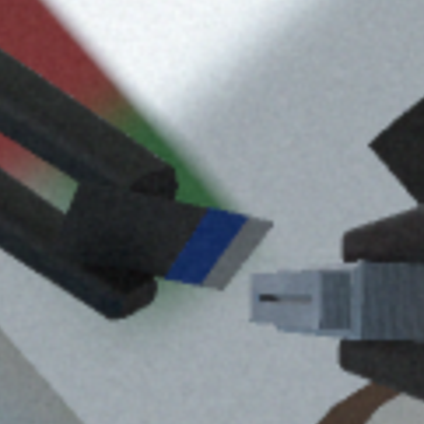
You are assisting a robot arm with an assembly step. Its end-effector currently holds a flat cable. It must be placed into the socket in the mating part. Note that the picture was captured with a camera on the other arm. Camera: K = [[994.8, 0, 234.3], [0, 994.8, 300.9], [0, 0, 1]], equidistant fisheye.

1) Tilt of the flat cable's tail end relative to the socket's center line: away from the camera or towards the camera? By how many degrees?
2° away

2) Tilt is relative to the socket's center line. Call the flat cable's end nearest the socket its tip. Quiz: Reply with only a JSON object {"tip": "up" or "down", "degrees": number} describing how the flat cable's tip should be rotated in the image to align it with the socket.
{"tip": "up", "degrees": 9}

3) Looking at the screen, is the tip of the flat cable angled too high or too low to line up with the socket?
Too low

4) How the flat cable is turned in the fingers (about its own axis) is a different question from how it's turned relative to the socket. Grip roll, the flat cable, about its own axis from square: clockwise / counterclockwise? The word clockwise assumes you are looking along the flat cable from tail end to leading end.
Clockwise

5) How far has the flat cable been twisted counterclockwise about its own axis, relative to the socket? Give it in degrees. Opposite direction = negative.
+26

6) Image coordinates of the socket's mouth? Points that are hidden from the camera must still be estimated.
x=282, y=298

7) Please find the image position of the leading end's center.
x=247, y=258

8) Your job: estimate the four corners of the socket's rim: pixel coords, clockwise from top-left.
x=257, y=294, x=310, y=295, x=310, y=303, x=257, y=301

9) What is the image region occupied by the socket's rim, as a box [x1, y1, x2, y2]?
[257, 294, 310, 303]

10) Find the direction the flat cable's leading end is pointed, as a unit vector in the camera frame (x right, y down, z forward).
[0.94, 0.18, 0.29]

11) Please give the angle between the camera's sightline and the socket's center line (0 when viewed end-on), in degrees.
68

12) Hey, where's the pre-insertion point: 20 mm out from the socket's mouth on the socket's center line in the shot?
x=160, y=295

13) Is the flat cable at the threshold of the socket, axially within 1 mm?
No

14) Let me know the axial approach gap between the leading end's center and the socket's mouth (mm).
7.3

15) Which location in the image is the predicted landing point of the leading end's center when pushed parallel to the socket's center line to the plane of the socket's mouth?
x=291, y=259

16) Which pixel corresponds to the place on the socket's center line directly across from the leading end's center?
x=238, y=297

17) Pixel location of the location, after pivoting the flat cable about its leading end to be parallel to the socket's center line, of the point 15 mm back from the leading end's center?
x=152, y=254
